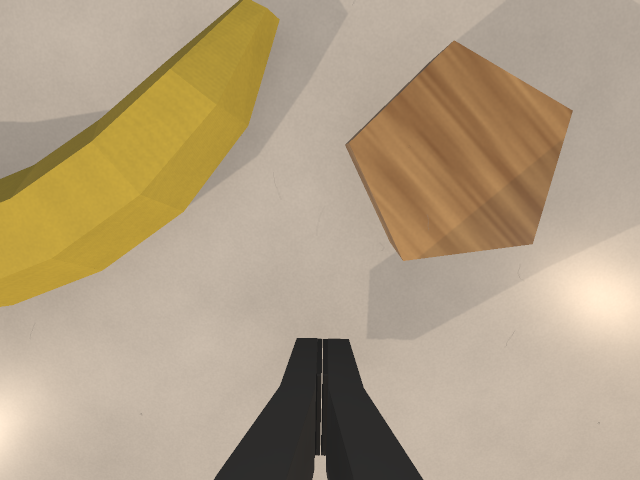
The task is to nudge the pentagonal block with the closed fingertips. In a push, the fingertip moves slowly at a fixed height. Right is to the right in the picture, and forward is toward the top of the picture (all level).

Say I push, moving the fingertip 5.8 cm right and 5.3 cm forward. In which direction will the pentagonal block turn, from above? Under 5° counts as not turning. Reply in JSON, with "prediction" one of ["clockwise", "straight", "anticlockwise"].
{"prediction": "anticlockwise"}
